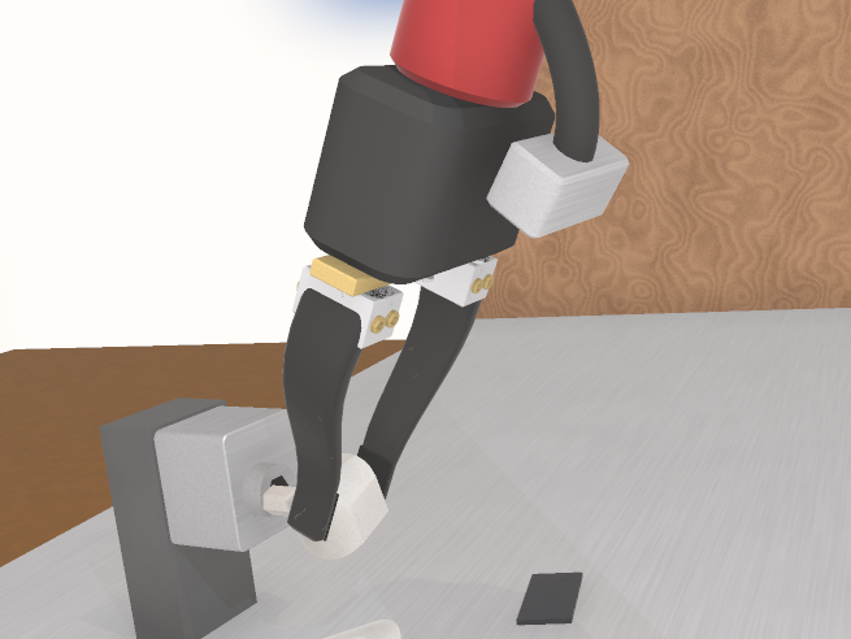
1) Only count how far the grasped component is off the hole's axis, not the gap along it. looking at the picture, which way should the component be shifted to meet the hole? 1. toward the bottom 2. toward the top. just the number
2
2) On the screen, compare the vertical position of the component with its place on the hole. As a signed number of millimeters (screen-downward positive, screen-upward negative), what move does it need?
-4 mm
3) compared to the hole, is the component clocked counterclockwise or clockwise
counterclockwise
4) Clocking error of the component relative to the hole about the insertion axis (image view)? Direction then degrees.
CCW 18 deg
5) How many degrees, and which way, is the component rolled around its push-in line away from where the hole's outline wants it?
18° counterclockwise.
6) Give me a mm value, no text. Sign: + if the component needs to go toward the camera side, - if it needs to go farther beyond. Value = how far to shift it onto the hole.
-4
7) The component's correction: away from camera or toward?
Away from the camera.
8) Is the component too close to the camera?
Yes.
